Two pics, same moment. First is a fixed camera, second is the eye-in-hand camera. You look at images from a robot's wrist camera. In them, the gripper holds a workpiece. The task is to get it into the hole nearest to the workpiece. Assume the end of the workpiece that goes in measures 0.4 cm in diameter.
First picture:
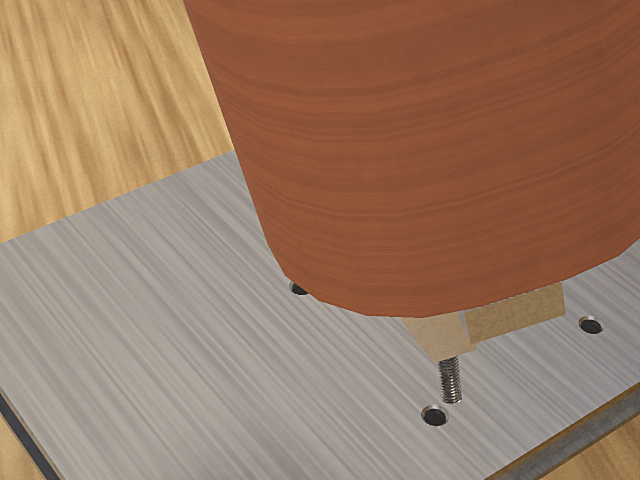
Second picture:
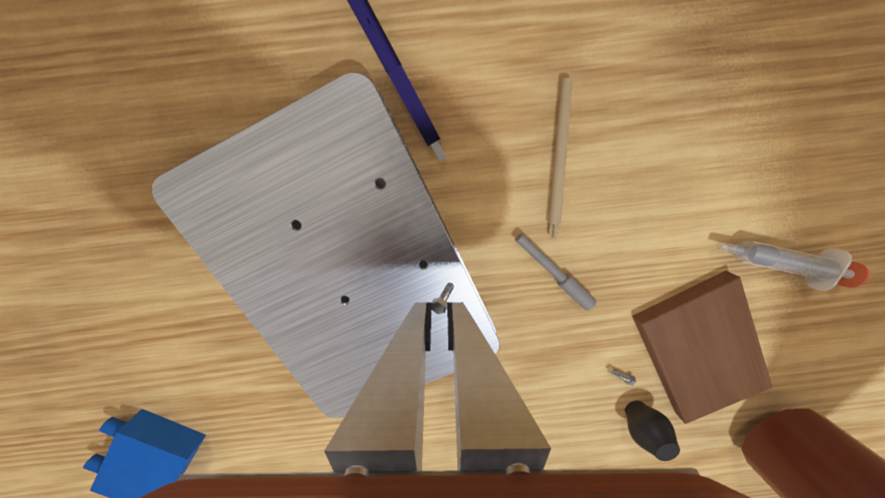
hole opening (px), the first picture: [435, 415]
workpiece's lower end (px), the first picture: [451, 399]
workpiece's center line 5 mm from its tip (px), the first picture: [449, 376]
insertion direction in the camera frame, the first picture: [-0.03, 0.76, 0.65]
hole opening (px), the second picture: [423, 264]
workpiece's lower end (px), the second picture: [450, 285]
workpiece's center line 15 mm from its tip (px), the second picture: [440, 303]
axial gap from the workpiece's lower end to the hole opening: 20.3 mm
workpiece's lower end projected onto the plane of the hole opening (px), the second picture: [448, 268]
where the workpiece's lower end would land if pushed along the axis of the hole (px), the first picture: [441, 467]

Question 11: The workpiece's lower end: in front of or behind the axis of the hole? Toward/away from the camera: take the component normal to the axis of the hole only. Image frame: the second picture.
behind

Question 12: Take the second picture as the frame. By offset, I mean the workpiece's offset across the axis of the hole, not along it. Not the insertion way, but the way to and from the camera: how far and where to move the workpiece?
2.6 mm closer to the camera

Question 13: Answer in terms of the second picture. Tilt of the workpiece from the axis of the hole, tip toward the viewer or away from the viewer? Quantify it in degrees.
toward, 5 degrees

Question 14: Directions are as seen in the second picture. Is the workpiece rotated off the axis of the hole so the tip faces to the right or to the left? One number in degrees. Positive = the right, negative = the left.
19

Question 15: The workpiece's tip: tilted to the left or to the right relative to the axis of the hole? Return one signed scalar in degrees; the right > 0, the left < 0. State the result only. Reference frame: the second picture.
19

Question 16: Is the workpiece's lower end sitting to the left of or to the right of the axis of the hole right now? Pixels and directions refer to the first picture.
right

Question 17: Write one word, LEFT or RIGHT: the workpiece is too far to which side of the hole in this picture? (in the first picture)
RIGHT

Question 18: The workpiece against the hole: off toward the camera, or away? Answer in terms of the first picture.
toward the camera
